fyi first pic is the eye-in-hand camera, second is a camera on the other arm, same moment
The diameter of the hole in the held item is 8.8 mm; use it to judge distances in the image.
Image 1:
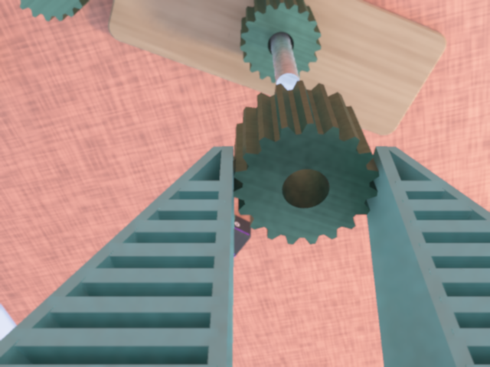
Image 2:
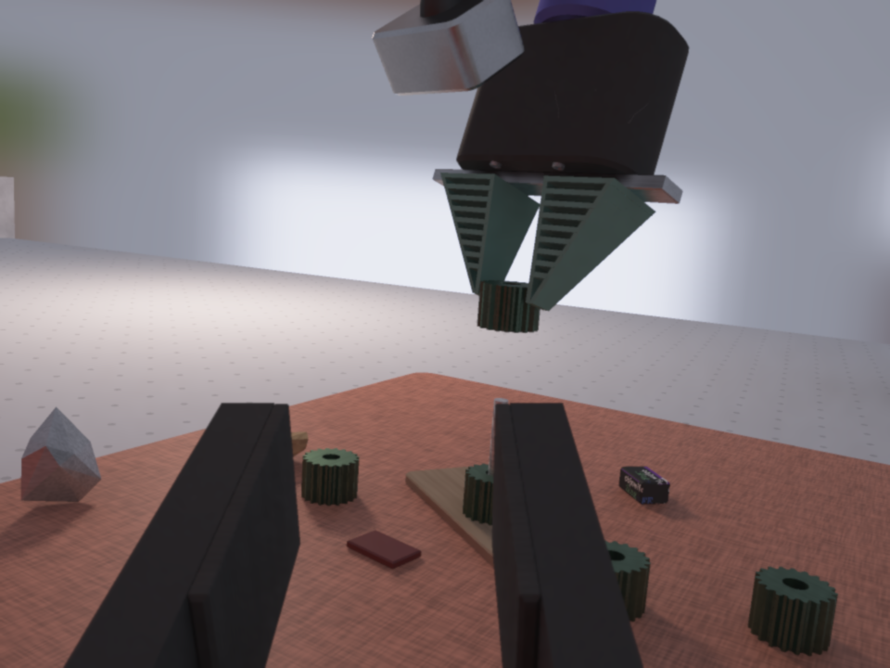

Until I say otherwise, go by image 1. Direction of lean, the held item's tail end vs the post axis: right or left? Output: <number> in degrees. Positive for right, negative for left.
0

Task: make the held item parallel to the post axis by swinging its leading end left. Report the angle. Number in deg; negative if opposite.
0

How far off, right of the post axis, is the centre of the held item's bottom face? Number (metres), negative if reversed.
-0.0005

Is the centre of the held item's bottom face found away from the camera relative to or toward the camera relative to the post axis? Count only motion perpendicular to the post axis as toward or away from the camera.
toward

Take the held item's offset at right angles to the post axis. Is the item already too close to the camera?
Yes
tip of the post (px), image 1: (288, 84)
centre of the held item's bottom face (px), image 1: (296, 139)
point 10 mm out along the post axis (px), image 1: (291, 99)
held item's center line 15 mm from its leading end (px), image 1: (303, 176)
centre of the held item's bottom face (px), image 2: (507, 327)
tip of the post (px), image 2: (501, 399)
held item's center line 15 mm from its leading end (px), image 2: (510, 293)
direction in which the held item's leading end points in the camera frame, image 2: [-0.07, 0.98, 0.16]
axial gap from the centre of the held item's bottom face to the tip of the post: 0.0325 m
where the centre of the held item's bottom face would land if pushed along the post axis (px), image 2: (501, 400)
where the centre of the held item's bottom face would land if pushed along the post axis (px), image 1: (286, 82)
